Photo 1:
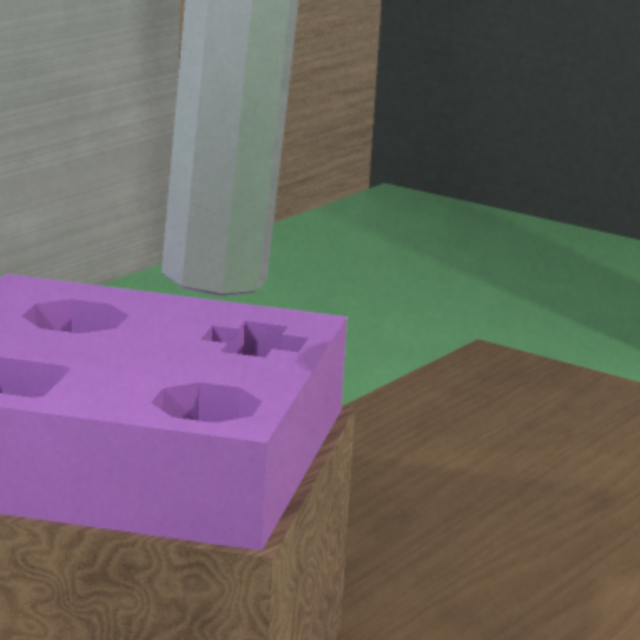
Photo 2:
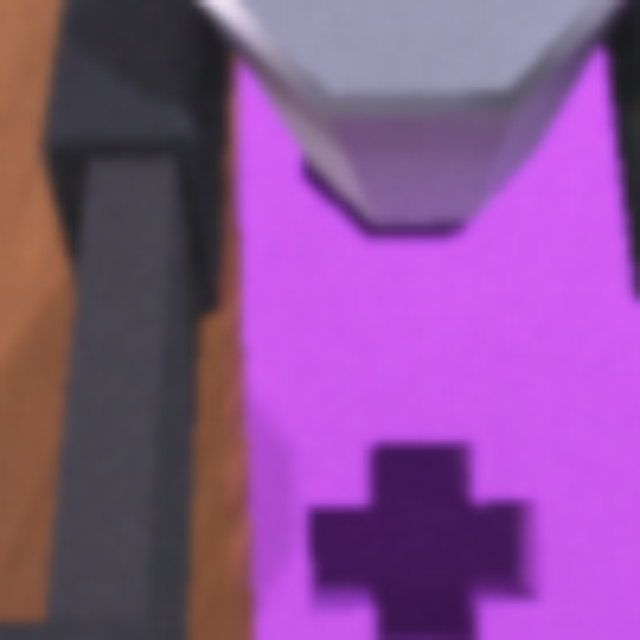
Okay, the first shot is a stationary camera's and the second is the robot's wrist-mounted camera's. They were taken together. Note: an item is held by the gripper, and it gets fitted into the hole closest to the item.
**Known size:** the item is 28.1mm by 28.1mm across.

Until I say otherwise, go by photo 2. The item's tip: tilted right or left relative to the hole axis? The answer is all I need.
Right
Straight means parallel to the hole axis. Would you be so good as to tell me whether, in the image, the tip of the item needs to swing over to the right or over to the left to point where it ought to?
It needs to swing 3.9° over to the left.
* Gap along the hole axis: 37.4 mm
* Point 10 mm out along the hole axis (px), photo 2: [412, 124]
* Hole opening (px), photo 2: [408, 131]
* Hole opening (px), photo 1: [206, 402]
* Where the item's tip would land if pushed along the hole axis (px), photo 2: [402, 138]
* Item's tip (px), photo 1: [214, 279]
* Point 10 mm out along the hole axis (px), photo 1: [207, 370]
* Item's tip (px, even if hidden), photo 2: [420, 108]
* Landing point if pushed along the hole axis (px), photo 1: [210, 401]
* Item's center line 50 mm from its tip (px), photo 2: [418, 50]
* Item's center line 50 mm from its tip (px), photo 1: [231, 105]
